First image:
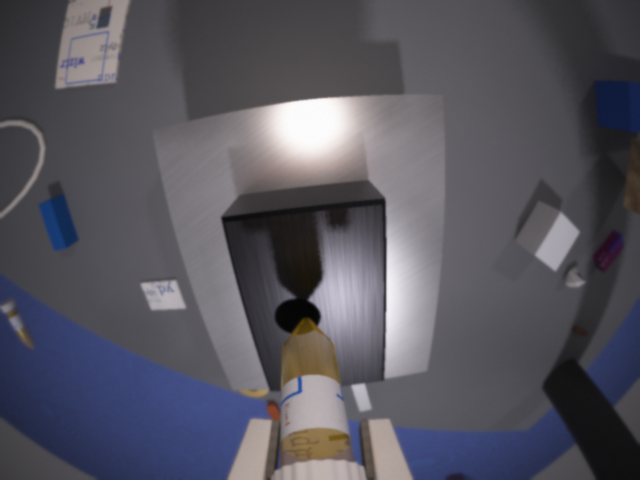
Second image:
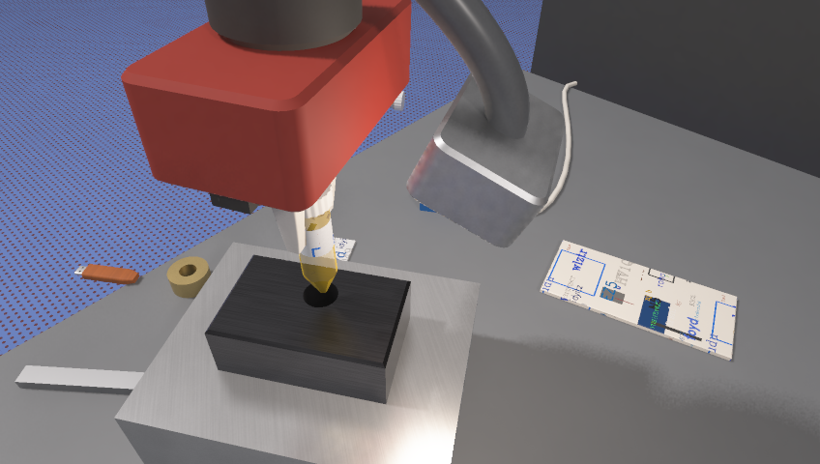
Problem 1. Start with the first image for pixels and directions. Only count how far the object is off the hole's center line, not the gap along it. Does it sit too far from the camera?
No.

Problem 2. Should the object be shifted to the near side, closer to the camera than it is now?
No

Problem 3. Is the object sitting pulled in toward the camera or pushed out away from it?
Pulled in toward the camera, 3.9 mm.

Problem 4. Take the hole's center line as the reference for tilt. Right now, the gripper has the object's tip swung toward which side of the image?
Left

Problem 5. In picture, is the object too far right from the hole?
Yes

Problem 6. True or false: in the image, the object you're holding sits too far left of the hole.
False
